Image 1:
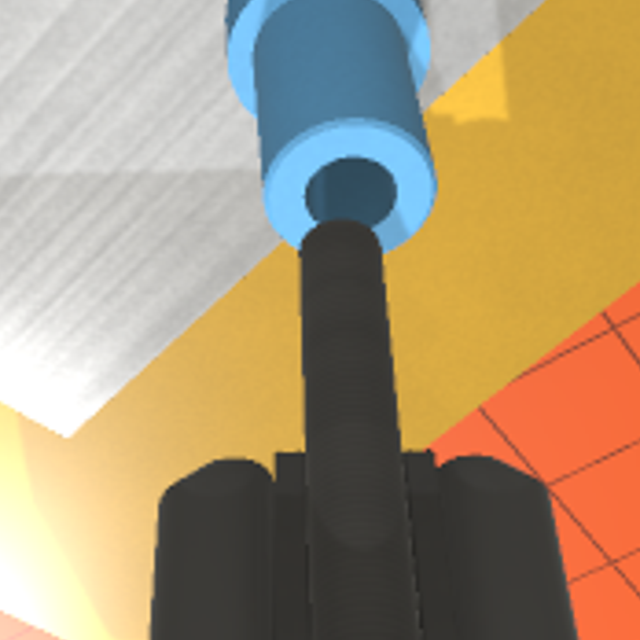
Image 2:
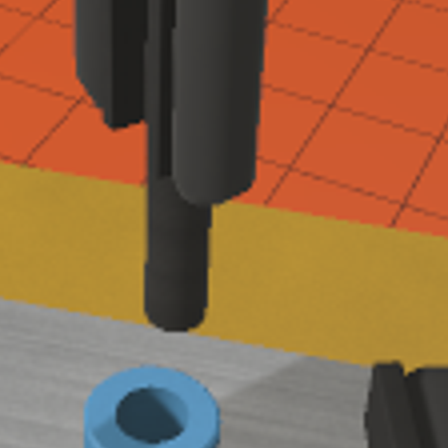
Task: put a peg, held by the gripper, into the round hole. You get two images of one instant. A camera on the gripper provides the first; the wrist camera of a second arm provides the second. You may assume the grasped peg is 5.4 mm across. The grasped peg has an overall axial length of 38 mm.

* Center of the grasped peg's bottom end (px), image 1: (340, 252)
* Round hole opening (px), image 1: (350, 195)
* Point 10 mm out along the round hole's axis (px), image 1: (364, 283)
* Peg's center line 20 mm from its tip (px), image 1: (355, 478)
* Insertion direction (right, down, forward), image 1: [-0.07, -0.65, 0.76]
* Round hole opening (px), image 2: (152, 414)
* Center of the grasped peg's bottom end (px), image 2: (175, 311)
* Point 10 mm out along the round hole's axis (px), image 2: (156, 337)
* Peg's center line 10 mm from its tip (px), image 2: (178, 220)
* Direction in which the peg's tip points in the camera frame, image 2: [0.00, 0.76, 0.64]
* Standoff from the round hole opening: 10.3 mm
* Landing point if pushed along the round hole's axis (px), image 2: (170, 390)
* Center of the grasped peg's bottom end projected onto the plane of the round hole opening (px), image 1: (327, 162)

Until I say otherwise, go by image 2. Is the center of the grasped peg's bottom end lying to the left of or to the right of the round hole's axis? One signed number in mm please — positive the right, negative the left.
+1.5

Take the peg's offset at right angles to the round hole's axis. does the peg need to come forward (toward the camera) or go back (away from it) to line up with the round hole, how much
forward, 3.0 mm

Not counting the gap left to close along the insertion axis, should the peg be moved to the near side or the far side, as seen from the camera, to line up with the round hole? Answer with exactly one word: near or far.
near

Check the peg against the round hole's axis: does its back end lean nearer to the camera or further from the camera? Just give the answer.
Further

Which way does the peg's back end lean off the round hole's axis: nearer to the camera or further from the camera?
Further

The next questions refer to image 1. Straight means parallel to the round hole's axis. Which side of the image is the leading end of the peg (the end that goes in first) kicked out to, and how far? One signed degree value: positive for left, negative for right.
-2.6°

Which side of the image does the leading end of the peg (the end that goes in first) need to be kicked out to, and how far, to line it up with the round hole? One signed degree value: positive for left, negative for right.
2.6°
